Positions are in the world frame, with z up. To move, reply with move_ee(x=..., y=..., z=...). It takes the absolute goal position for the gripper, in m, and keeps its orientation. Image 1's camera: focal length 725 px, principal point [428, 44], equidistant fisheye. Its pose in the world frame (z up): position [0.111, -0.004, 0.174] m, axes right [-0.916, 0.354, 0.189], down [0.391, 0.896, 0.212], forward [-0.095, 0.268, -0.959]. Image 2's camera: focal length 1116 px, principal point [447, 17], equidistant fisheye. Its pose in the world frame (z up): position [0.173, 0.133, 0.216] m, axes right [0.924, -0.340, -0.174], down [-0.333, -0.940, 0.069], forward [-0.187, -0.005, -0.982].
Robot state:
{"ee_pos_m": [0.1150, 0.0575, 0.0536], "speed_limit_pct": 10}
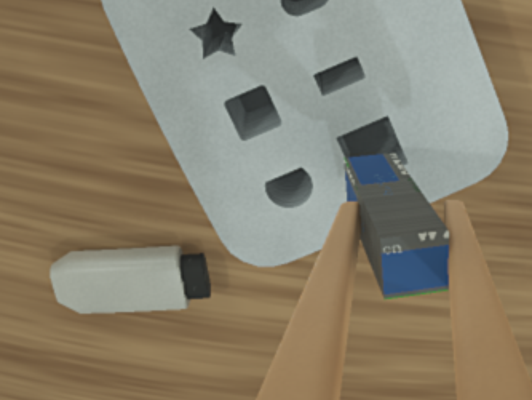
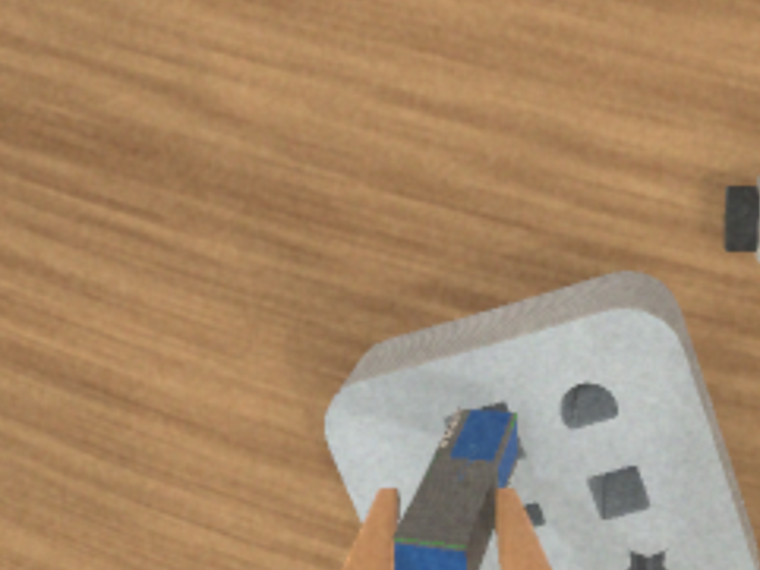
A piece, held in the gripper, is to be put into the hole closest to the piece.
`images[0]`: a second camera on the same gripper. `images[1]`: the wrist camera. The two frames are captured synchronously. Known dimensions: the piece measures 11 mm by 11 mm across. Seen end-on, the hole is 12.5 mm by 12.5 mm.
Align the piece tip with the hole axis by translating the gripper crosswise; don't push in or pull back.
move_ee(x=0.1124, y=0.0544, z=0.0536)
